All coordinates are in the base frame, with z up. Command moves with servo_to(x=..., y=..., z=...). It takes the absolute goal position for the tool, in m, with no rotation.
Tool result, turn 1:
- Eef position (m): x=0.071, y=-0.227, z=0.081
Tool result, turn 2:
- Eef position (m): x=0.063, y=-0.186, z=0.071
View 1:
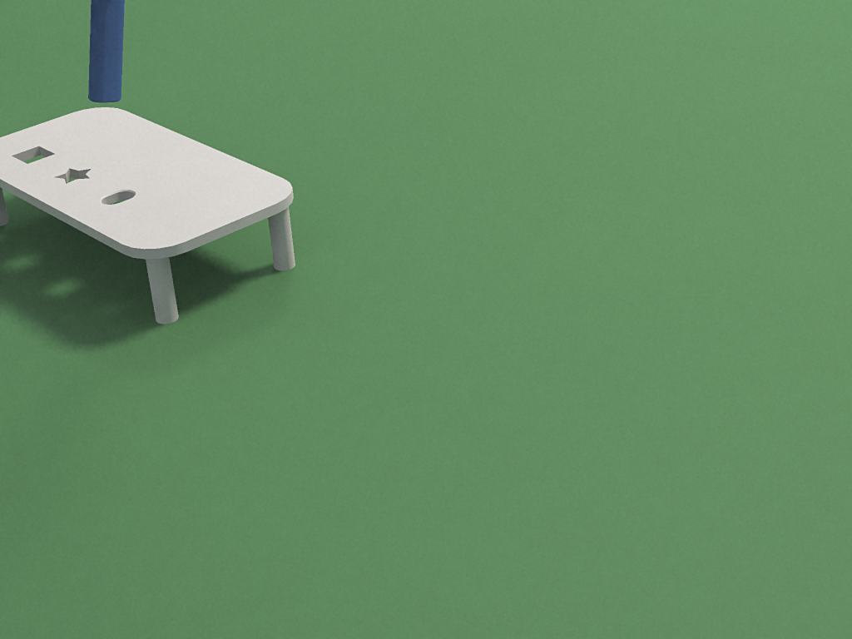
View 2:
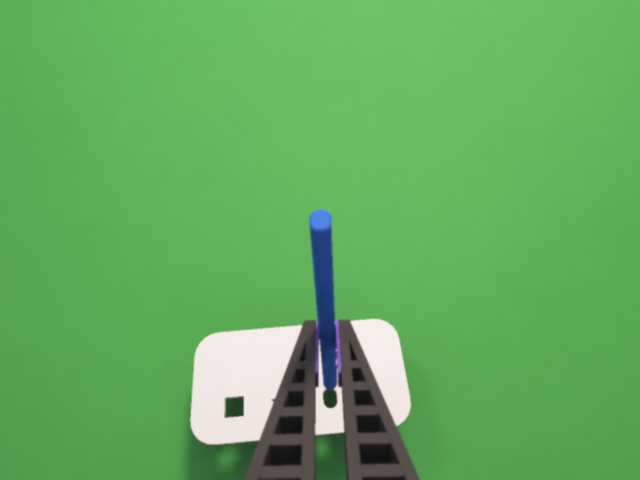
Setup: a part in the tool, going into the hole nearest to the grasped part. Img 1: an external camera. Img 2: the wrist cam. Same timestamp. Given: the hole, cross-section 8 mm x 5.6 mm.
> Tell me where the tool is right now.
x=0.063, y=-0.186, z=0.071

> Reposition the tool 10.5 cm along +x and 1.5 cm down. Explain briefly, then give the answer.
Now at x=0.063, y=-0.186, z=0.071
Move by x=0.105, y=0.000, z=-0.015
x: 0.063 + 0.105 = 0.168
y: -0.186 + 0.000 = -0.186
z: 0.071 - 0.015 = 0.056
Answer: servo_to(x=0.168, y=-0.186, z=0.056)

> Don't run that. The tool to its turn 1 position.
servo_to(x=0.071, y=-0.227, z=0.081)
